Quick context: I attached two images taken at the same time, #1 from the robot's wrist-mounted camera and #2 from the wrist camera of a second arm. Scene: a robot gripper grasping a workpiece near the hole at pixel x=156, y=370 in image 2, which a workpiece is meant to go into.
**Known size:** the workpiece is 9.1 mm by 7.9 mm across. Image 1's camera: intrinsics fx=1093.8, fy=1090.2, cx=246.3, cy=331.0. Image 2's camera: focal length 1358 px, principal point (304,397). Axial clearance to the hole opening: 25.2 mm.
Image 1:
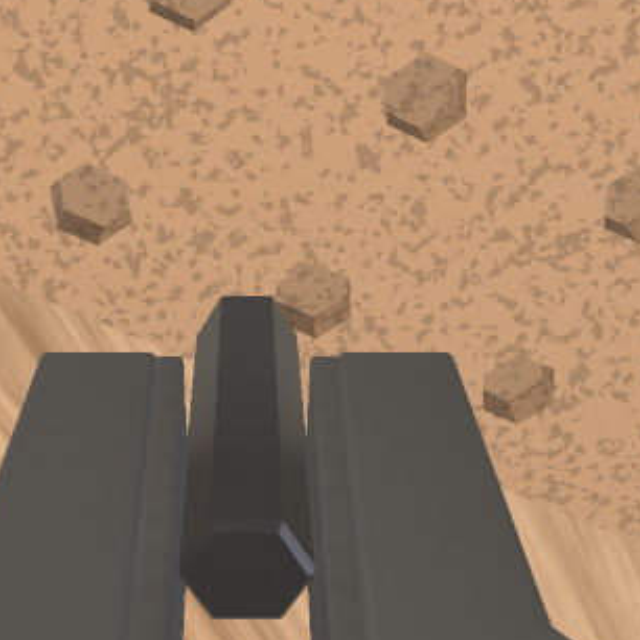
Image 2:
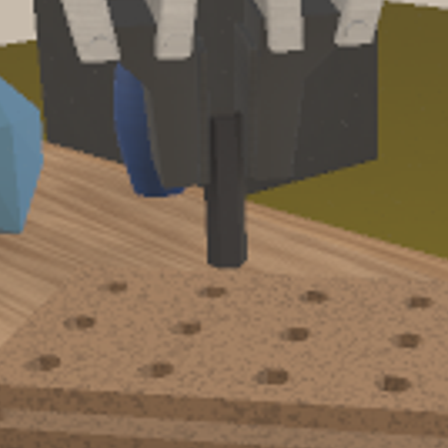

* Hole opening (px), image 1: (91,204)
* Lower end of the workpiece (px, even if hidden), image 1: (246,333)
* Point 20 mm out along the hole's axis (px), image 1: (64,277)
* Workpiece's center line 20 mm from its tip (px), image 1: (246,452)
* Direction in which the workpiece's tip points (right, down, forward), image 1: [0.00, -0.45, 0.89]
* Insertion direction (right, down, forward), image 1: [0.00, -0.45, 0.89]
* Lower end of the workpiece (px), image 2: (227,264)
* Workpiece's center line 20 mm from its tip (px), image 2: (224,177)
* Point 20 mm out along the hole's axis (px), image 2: (151,289)
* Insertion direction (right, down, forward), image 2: [0.02, 0.91, 0.42]
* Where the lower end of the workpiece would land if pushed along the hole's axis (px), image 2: (232,366)
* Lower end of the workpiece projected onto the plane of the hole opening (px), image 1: (246,232)
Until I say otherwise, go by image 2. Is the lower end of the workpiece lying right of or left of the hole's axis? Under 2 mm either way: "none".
Right
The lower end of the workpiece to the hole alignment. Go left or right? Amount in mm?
17.5 mm left
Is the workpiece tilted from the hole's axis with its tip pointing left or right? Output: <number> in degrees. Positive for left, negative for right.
0
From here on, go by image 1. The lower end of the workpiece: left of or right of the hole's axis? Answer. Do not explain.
Right
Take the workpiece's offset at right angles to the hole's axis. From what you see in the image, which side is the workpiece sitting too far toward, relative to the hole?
The right
